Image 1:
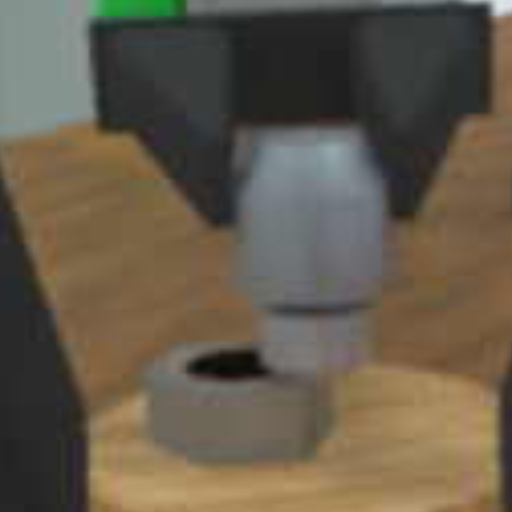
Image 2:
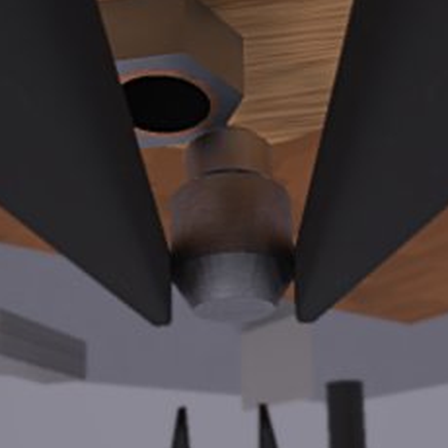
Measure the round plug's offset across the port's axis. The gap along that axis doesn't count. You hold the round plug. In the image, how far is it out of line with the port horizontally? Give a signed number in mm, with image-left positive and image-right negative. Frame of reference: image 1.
-12.8 mm

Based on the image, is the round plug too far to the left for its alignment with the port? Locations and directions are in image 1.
No

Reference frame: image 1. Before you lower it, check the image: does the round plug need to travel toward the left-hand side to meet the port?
Yes

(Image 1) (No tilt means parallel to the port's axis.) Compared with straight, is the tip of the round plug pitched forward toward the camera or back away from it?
The tip is pitched forward toward the camera.

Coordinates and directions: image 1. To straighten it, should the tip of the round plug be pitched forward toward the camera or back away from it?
The tip should be pitched back away from the camera.

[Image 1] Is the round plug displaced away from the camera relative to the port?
No

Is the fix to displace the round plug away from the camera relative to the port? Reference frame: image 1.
Yes
